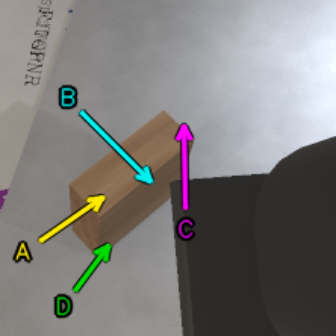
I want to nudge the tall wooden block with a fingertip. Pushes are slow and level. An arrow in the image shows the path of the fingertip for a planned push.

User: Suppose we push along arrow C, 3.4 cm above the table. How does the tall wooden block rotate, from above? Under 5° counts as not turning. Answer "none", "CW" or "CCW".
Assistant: CCW
